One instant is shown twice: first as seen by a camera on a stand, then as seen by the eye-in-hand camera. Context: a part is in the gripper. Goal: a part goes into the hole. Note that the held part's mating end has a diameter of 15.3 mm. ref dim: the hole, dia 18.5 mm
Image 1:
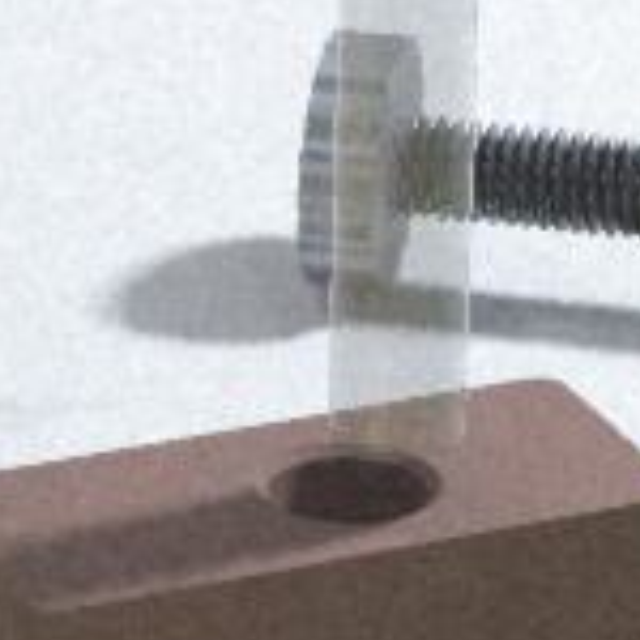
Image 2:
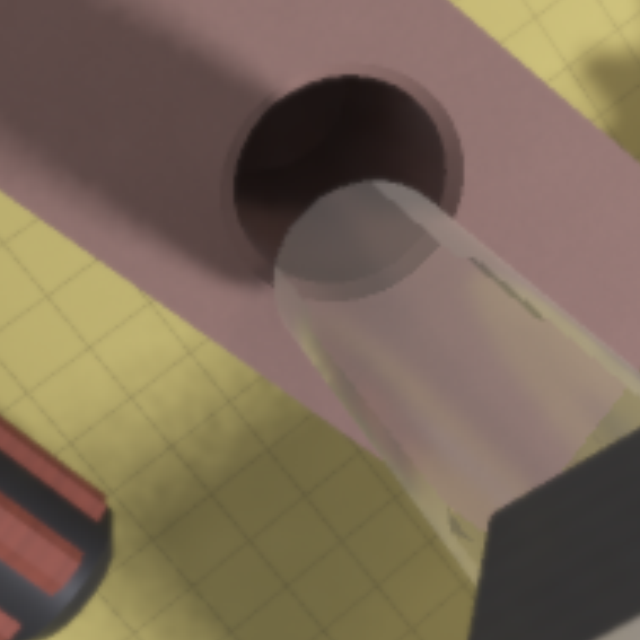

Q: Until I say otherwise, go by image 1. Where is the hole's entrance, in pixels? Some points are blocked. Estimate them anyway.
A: [348, 482]

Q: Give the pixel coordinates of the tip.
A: [396, 436]

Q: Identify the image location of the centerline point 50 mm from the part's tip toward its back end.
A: [408, 9]

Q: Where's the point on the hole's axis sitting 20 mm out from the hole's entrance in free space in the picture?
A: [353, 318]

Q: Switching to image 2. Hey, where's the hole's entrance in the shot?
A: [345, 183]

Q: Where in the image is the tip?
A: [363, 268]

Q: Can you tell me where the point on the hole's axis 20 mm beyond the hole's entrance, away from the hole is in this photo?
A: [403, 248]

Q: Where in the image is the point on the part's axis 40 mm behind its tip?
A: [529, 442]

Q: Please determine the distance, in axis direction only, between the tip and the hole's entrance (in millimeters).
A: 6.9 mm

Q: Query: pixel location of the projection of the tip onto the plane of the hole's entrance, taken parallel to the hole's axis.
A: [345, 245]

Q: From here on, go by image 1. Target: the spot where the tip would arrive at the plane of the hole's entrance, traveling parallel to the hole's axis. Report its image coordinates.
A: [394, 492]

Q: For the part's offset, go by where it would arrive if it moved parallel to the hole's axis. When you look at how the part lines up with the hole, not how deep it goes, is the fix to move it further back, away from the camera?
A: Yes

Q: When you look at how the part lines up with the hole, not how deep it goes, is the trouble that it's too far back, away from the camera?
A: No

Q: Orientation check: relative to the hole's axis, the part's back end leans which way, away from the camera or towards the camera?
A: Away

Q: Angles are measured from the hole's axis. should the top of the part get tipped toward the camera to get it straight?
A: yes

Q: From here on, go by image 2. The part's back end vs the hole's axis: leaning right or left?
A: Right

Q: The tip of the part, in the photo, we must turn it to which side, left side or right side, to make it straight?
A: right
